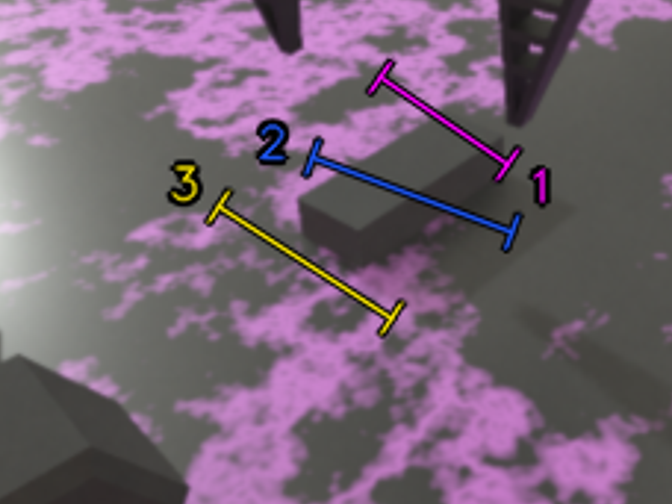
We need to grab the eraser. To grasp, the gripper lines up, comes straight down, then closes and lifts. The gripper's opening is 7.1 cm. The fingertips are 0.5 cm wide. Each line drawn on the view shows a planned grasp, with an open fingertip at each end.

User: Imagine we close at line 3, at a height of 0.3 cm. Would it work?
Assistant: No
